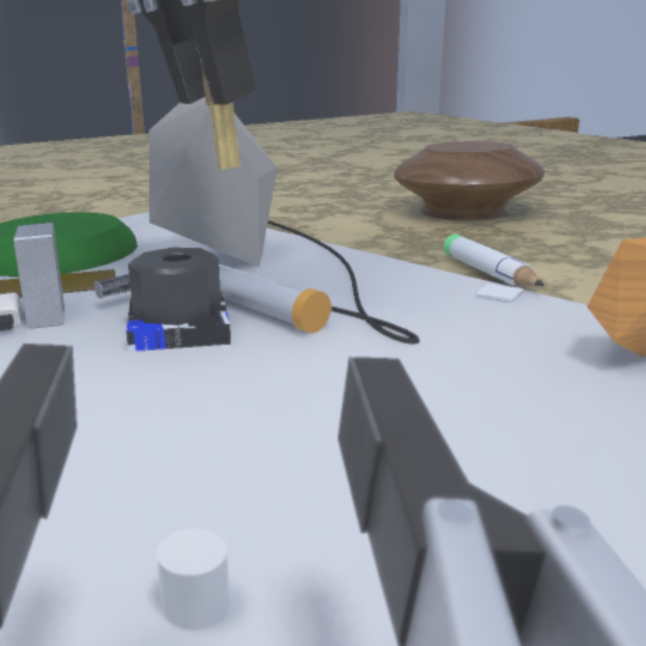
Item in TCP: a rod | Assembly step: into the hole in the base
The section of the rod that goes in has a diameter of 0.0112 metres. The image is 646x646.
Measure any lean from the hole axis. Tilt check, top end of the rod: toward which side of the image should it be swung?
Right
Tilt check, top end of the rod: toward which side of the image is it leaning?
Left
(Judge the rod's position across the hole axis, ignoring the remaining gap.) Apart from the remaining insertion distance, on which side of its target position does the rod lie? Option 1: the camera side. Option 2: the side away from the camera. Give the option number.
2
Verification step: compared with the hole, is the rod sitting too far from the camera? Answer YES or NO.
YES
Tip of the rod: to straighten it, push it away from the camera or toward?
Away
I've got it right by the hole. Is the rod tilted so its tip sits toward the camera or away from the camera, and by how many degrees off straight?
Tip toward the camera, 7.6°
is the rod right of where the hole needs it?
yes
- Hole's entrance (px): (176, 256)
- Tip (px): (229, 168)
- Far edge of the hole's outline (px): (177, 252)
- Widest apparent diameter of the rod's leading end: 23 px
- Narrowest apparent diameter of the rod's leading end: 1 px
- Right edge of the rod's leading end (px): (240, 166)
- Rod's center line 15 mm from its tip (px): (225, 137)
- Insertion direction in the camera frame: [0.06, 0.93, 0.36]
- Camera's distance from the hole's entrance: 34.5 cm
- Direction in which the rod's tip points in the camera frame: [0.14, 0.96, 0.23]
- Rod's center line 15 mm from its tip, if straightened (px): (228, 137)
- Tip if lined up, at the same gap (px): (171, 179)
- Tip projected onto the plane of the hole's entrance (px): (232, 241)
